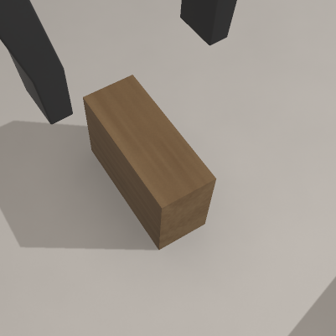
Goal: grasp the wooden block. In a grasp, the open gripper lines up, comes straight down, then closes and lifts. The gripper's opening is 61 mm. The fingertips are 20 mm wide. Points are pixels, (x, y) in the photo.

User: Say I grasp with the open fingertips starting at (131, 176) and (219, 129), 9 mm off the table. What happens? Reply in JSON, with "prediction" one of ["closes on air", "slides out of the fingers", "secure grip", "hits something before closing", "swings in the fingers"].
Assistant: {"prediction": "hits something before closing"}
